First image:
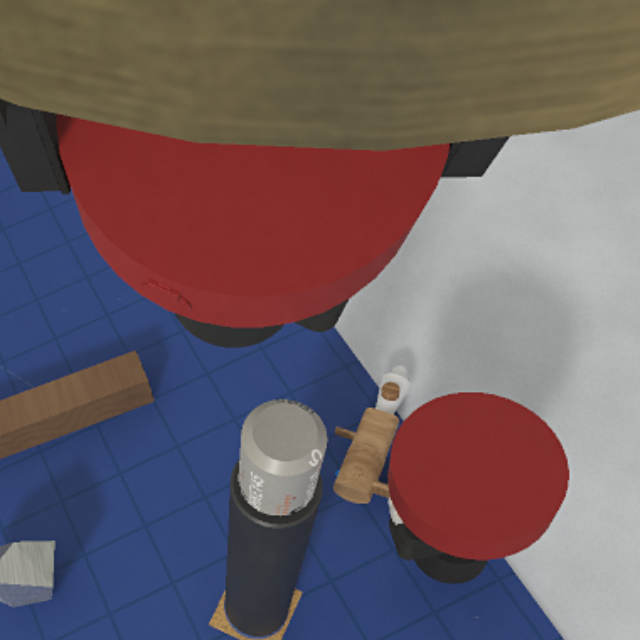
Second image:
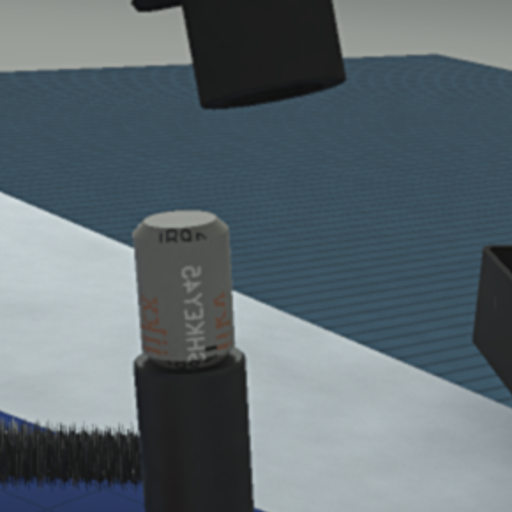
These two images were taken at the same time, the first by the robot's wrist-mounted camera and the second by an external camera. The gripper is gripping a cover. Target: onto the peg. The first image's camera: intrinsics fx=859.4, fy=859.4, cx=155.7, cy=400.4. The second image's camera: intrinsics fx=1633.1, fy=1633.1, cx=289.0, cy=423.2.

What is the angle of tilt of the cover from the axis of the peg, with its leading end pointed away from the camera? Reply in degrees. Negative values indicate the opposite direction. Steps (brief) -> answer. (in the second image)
If it were straight, the cover would be seen about 81° from end-on
It's seen about 96° from end-on
Its back end leans 96 - 81 = 15° away from the camera, so its leading end points toward the camera
Answer: -15

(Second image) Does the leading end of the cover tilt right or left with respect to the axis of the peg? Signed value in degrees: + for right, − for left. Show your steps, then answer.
Leading end at (273, 94)
10 mm back along its center line: (261, 30)
If it were straight, that would be at (270, 29)
The difference has a component of 8.3 px left
At about 6.46 px/mm, that's 8.3 / 6.46 = 1.3 mm
Its back end leans asin(1.3 / 10) = 7° that way, so its leading end points right
Answer: 7

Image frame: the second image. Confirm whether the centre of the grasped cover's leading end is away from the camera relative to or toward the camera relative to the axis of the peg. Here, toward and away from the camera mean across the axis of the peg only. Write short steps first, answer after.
The second image: leading end at (273, 94), peg at (179, 219)
The first image: leading end at (232, 284), peg at (284, 432)
Let g be the gap along the axis, d the offset away from the second image's camera, and s the offset to the right in the second image
s ≈ 16.3 mm
In the second image it looks 18.3 mm out along the axis: 0.97 g + 0.23 d - 0.01 s = 18.3
In the first image it looks 24.1 mm out along the axis: 0.45 g - 0.87 d + 0.2 s = 24.1
Solving: g = 22.0 mm, d = -12.6 mm
Answer: toward
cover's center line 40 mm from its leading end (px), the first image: (244, 182)
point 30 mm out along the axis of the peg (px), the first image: (298, 346)
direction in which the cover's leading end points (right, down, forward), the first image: [0.05, 0.20, 0.98]
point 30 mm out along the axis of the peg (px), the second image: (167, 36)
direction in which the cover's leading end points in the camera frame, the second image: [0.18, 0.98, 0.09]
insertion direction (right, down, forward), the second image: [0.04, 0.94, 0.35]
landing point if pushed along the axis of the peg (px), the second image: (279, 231)
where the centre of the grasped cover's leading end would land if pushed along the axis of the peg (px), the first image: (230, 350)
